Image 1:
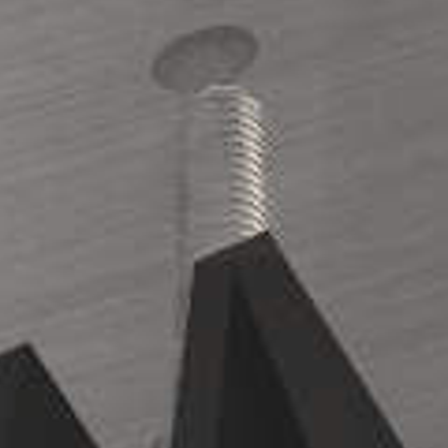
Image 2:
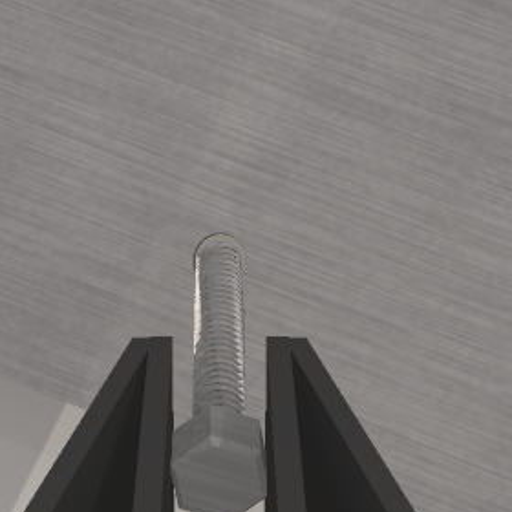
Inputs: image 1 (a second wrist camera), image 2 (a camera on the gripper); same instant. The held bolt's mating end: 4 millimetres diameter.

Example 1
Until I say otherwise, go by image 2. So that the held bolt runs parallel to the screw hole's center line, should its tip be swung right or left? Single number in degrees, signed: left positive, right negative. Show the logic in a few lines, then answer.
Tip at (219, 260)
20 mm back along its center line: (219, 406)
If it were straight, that would be at (215, 260)
The difference has a component of 3.5 px right
At about 13.8 px/mm, that's 3.5 / 13.8 = 0.3 mm
Its tail end leans asin(0.3 / 20) = 1° that way, so its tip points left
=> -1
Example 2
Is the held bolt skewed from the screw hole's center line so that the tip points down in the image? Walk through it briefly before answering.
Tip at (219, 260)
20 mm back along its center line: (219, 406)
If it were straight, that would be at (215, 260)
The difference has a component of 148.0 px down in the image
At about 14.35 px/mm, that's 148.0 / 14.35 = 10.3 mm
Its tail end leans asin(10.3 / 20) = 31° that way, so its tip points up in the image
=> no
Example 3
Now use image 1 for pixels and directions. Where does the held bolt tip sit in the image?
(224, 122)
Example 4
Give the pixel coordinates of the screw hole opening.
(205, 59)
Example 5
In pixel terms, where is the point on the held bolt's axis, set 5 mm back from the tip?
(224, 188)
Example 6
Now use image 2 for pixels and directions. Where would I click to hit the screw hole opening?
(219, 260)
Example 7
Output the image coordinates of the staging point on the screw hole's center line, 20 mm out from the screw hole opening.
(215, 260)
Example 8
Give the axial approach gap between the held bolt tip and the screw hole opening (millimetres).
3.1 mm
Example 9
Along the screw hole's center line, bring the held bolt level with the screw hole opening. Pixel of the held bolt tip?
(219, 260)
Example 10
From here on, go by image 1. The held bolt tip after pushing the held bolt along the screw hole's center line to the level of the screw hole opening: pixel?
(205, 59)
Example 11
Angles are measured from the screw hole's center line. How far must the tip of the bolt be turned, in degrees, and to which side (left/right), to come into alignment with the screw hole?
9 degrees, left
